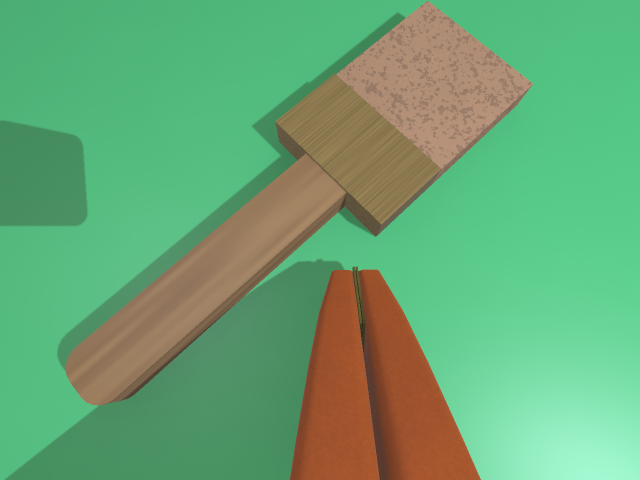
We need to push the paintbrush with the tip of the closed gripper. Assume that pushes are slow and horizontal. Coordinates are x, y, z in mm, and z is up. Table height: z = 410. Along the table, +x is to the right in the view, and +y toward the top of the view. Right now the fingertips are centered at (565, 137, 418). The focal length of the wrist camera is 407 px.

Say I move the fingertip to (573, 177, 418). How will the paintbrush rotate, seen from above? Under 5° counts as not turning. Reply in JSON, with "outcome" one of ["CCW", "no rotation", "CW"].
{"outcome": "CCW"}
